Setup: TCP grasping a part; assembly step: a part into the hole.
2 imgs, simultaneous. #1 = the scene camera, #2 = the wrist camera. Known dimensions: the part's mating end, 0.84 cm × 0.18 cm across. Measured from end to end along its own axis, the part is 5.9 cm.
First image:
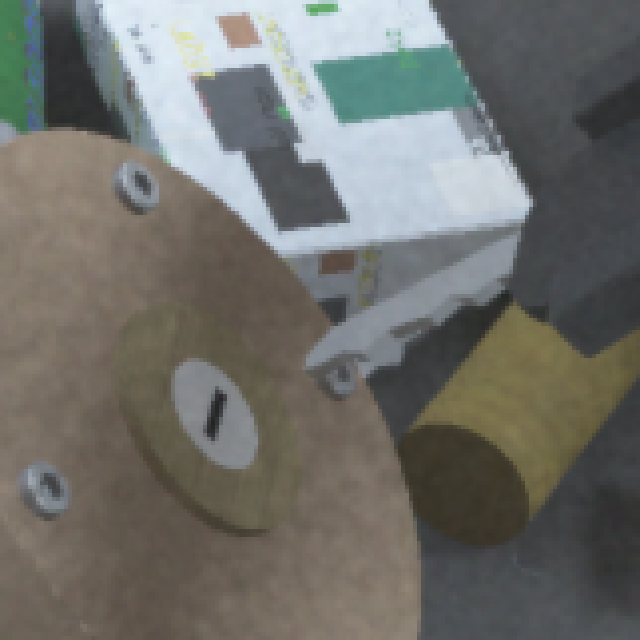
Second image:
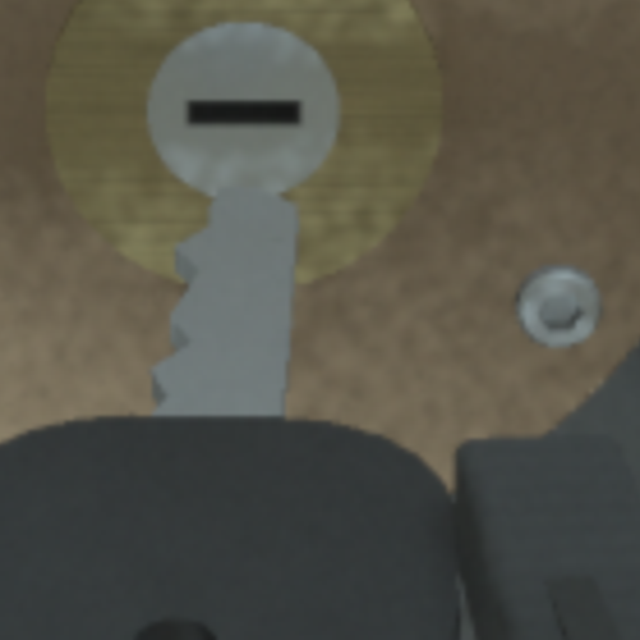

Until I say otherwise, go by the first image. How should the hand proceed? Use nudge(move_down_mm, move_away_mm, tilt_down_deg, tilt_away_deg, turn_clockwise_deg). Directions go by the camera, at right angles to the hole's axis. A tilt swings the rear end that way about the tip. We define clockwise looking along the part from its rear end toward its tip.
nudge(-1.1, 0.1, -4, 3, 2)
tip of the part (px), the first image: [310, 367]
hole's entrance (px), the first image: [215, 414]
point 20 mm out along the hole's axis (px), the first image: [338, 338]
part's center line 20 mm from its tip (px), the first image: [440, 301]
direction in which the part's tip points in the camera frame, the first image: [-0.74, 0.39, 0.54]
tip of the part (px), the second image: [238, 199]
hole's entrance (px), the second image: [243, 112]
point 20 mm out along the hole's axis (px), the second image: [248, 215]
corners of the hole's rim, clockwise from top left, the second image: [185, 99], [301, 99], [300, 124], [185, 125]
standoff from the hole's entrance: 14.8 mm
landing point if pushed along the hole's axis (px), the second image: [235, 124]
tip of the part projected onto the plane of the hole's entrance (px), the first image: [219, 422]
